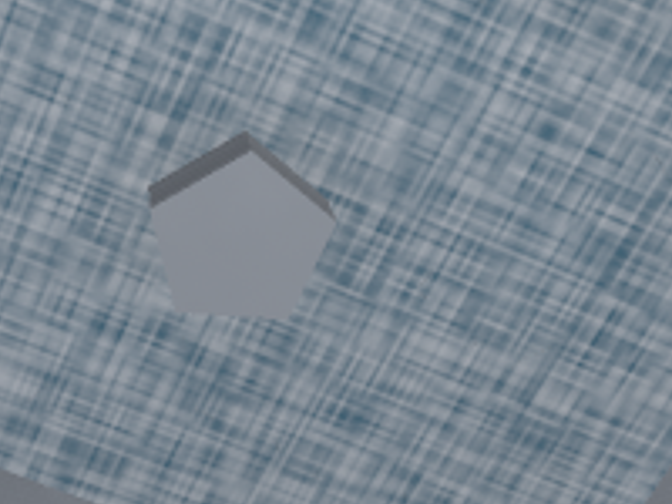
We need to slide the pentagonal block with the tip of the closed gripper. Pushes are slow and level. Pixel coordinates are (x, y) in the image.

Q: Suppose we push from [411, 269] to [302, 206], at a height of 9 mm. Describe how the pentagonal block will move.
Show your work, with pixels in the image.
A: In the image, it goes mostly left.
The center of mass is at [237, 231].
The push's line passes above the center of mass.
Pushing left, above the center of mass, turns it counterclockwise.
Answer: It slides, and turns counterclockwise by about 25° (seen from above).
